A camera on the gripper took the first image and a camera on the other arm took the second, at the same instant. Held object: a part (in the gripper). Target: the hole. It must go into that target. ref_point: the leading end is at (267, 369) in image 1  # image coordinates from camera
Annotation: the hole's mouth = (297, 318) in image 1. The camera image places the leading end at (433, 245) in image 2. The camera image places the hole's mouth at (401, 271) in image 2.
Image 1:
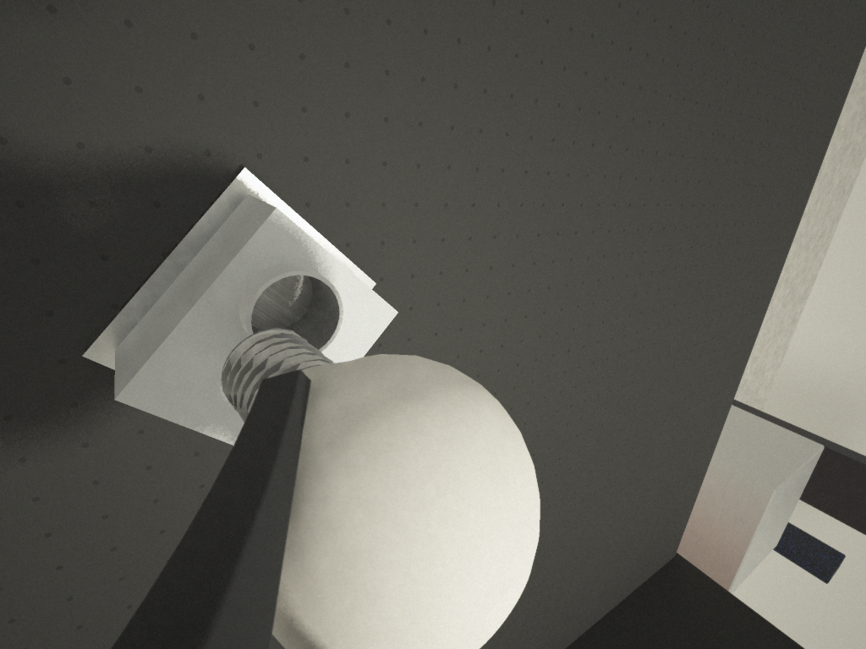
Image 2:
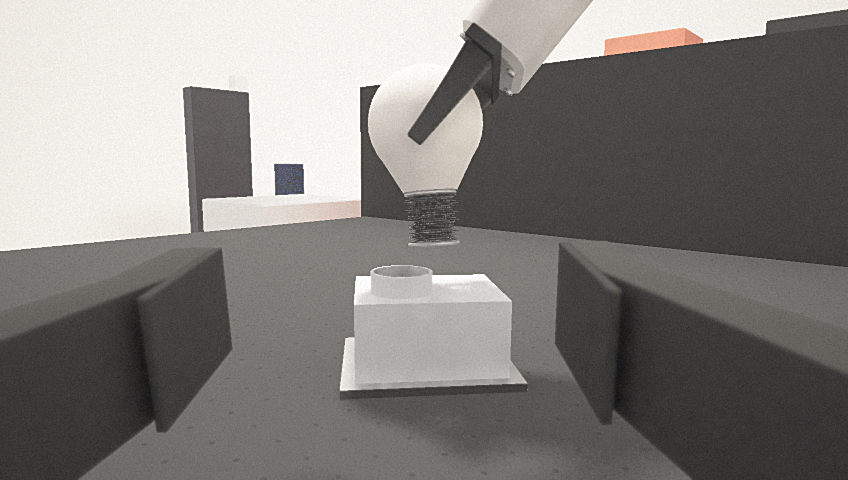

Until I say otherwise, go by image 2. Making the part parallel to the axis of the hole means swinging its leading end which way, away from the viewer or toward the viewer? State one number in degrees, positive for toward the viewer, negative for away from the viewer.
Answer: -7
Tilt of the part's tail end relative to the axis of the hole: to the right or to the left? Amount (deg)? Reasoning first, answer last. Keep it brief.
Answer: Leading end at (433, 245)
50 mm back along its center line: (426, 141)
If it were straight, that would be at (434, 139)
The difference has a component of 7.9 px to the left
At about 2.11 px/mm, that's 7.9 / 2.11 = 3.7 mm
Its tail end leans asin(3.7 / 50) = 4° that way, so its leading end points to the right
Final answer: 4° left
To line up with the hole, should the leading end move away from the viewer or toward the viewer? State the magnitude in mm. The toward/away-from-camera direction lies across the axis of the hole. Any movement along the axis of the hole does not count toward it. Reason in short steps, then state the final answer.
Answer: Image 2: leading end at (433, 245), hole at (401, 271)
Image 1: leading end at (267, 369), hole at (297, 318)
Let g be the gap along the axis, d the offset away from image 2's camera, and s the offset to the right in image 2
s ≈ 15.6 mm
In image 2 it looks 12.4 mm out along the axis: 0.98 g + 0.2 d - 0.01 s = 12.4
In image 1 it looks 5.0 mm out along the axis: 0.44 g + 0.89 d + 0.08 s = 5.0
Solving: g = 13.3 mm, d = -2.4 mm
Final answer: 2.4 mm away
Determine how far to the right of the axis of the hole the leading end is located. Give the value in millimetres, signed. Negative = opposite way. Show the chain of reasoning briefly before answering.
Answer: Leading end at (433, 245), hole at (401, 271)
Gap along the axis ≈ 13.2 mm
Pushed straight in, it lands at (433, 272)
Its miss has a component of 32.0 px to the right
Scale that way ≈ 2.06 px/mm
Offset = 32.0 / 2.06 = 15.5 mm
Final answer: 15.5
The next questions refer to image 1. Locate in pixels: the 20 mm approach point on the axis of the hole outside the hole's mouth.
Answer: (320, 341)
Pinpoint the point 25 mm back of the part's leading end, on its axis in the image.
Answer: (309, 412)
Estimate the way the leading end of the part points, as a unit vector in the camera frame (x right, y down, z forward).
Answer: [-0.66, -0.35, 0.66]
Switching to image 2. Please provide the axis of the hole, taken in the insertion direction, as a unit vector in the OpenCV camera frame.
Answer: [-0.01, 0.99, 0.14]
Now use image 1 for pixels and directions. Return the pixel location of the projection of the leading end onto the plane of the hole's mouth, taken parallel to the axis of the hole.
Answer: (256, 351)
